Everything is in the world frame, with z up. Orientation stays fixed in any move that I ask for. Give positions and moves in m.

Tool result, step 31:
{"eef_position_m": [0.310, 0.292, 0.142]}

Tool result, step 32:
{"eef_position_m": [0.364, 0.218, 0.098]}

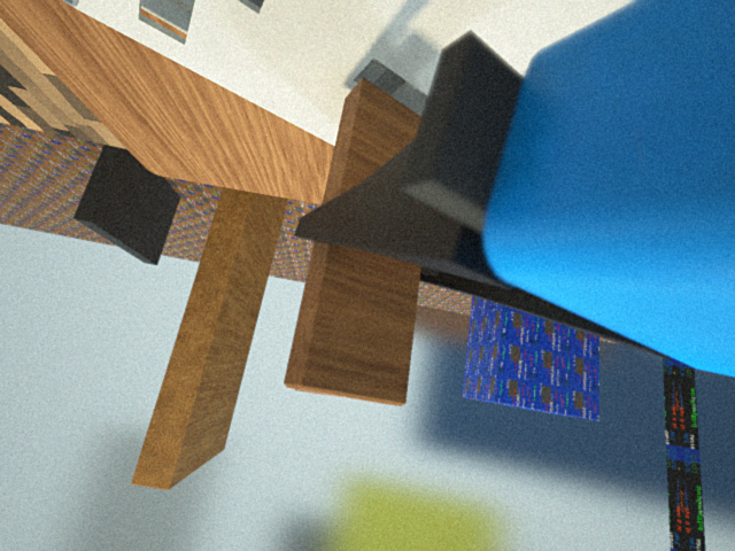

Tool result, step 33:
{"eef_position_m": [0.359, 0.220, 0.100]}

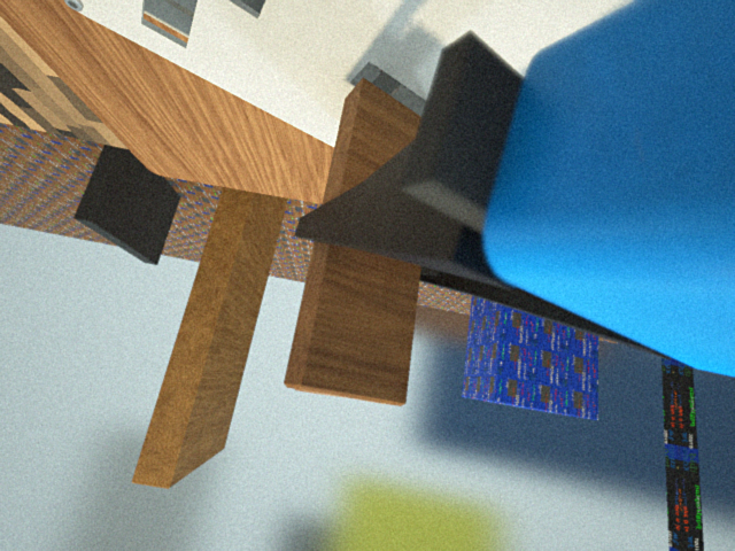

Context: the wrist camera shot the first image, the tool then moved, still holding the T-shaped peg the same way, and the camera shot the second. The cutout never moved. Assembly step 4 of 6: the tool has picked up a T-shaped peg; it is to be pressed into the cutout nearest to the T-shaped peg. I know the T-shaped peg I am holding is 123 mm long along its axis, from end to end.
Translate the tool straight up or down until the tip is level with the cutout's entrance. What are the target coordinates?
[0.359, 0.220, 0.093]
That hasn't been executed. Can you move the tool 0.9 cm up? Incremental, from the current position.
[0.000, 0.000, 0.009]
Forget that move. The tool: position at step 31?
[0.310, 0.292, 0.142]
